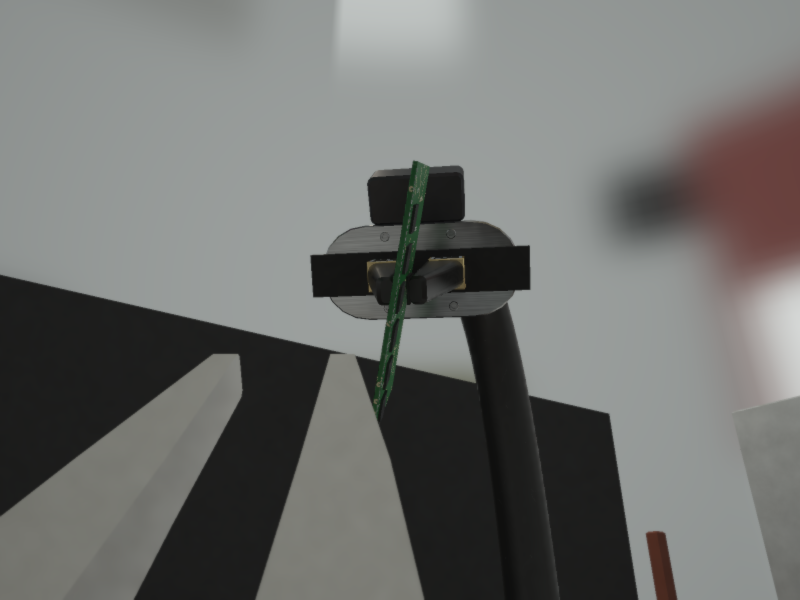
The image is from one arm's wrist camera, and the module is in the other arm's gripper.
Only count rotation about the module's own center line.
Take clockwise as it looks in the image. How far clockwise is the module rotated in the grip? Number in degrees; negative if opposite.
13
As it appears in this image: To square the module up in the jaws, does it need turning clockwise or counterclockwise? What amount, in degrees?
counterclockwise, 13°
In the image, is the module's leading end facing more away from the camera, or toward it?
toward
